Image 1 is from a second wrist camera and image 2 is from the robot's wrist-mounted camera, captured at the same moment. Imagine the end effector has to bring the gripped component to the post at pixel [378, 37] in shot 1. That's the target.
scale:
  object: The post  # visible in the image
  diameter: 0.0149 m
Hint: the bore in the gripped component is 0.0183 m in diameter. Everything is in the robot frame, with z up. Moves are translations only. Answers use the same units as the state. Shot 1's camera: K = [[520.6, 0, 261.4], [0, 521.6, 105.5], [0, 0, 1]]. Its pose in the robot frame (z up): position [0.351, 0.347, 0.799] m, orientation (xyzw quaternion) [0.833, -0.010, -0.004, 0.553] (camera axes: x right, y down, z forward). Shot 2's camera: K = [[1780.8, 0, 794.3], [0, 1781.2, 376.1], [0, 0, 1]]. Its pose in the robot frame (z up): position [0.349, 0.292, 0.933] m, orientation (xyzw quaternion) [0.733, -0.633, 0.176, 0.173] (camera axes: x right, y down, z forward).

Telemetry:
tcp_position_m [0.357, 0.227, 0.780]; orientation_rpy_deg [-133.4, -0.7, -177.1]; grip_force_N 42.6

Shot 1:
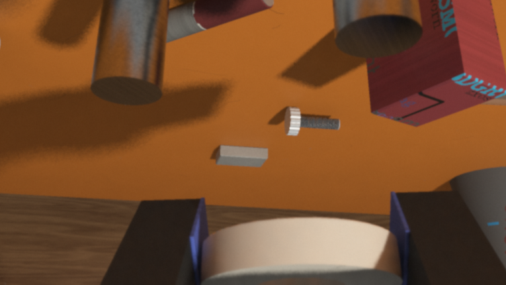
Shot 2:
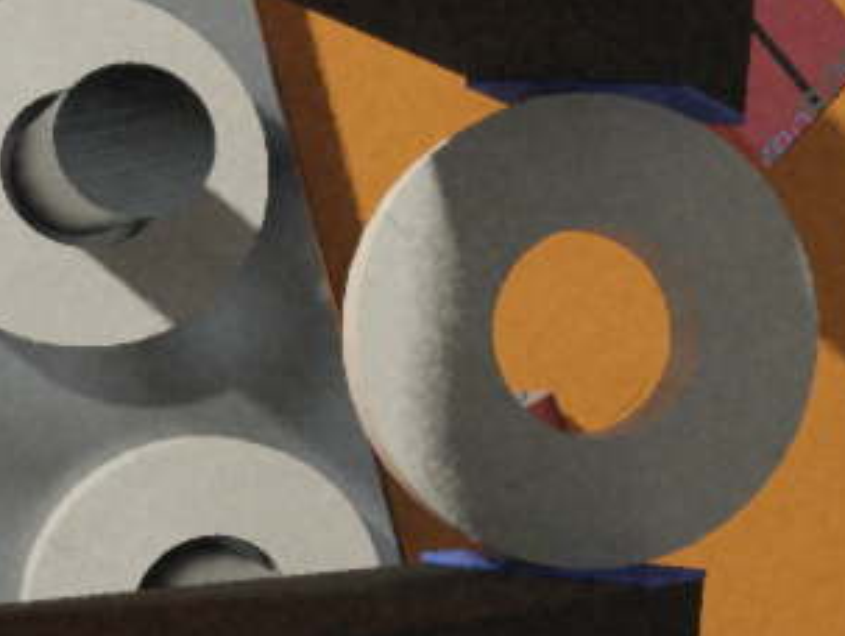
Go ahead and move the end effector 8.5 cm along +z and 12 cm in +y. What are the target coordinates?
[0.357, 0.347, 0.865]
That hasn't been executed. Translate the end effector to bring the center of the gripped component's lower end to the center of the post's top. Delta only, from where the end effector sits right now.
[0.013, 0.035, -0.030]
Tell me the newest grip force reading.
42.6 N
